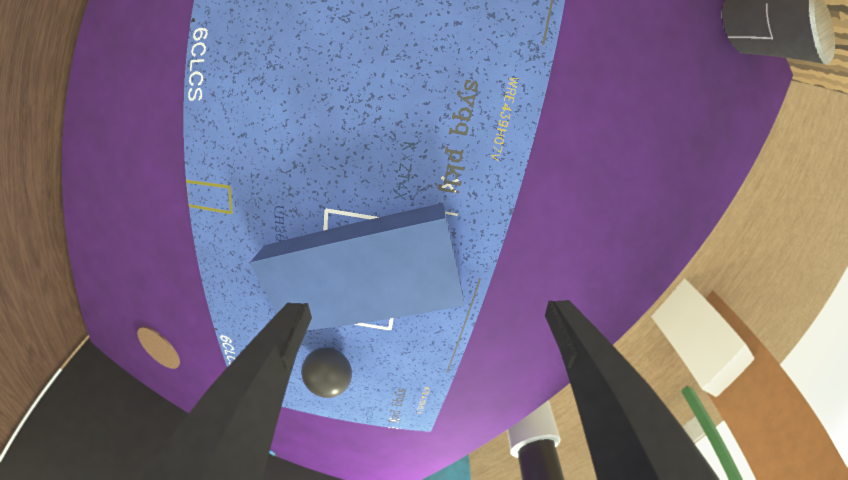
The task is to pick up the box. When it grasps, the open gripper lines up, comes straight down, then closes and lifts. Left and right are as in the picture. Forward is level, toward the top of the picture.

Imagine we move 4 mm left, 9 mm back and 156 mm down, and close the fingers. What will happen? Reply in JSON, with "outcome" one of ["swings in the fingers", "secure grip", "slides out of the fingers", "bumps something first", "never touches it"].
{"outcome": "never touches it"}
